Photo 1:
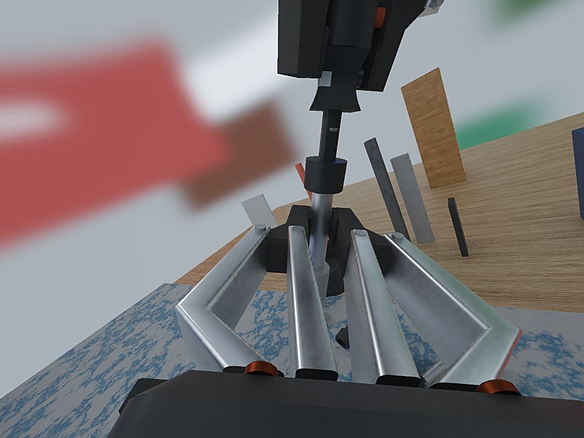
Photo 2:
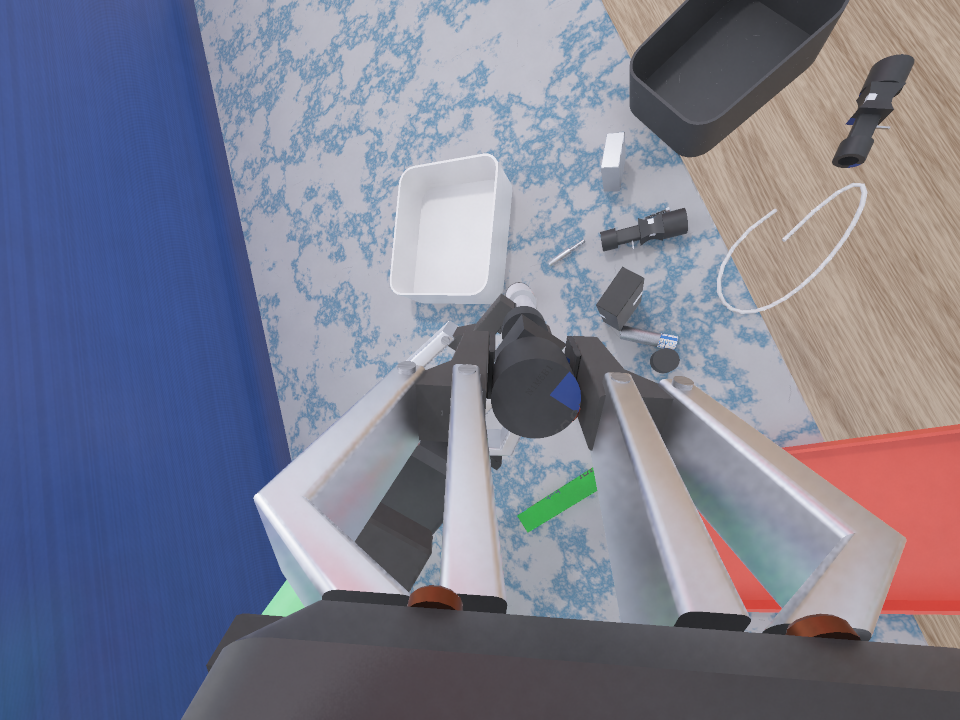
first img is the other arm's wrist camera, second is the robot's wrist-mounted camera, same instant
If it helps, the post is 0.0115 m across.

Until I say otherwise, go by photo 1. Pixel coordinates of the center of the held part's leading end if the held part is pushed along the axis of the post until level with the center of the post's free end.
(322, 193)
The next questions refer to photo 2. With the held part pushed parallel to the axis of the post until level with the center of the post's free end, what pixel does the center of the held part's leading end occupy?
(523, 325)
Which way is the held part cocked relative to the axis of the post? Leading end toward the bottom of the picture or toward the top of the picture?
up
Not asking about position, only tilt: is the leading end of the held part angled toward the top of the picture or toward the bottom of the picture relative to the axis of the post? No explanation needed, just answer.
up
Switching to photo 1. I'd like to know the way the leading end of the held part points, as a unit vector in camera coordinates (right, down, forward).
[-0.05, 0.90, 0.42]
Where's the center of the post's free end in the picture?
(322, 192)
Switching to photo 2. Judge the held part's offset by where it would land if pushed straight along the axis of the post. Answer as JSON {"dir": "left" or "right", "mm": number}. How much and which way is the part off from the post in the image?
{"dir": "left", "mm": 2.4}
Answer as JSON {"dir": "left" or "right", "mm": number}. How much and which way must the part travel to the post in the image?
{"dir": "right", "mm": 2.4}
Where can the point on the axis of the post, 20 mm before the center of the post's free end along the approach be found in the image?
(532, 329)
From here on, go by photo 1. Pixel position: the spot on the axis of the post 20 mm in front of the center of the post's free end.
(327, 153)
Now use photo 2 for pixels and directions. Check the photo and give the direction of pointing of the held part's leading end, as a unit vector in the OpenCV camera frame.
[0.08, -0.35, 0.93]
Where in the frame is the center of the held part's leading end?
(523, 326)
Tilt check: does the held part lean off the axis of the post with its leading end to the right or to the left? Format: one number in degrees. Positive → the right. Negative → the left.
1
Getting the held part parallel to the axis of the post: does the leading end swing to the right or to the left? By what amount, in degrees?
left, 1 deg
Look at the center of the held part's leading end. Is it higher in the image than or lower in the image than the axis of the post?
lower
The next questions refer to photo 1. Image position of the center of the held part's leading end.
(323, 188)
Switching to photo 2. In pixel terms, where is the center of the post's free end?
(528, 319)
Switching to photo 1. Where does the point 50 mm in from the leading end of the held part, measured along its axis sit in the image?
(336, 72)
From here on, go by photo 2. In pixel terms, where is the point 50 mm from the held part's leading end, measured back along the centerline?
(529, 365)
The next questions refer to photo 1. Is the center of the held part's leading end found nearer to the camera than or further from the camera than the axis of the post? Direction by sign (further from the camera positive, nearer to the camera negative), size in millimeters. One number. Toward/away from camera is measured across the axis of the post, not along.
-3.6
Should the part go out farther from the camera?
Yes
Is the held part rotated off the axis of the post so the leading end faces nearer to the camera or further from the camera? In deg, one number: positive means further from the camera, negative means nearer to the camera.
3
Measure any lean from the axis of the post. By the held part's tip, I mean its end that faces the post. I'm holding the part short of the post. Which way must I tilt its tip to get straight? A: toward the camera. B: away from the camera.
A
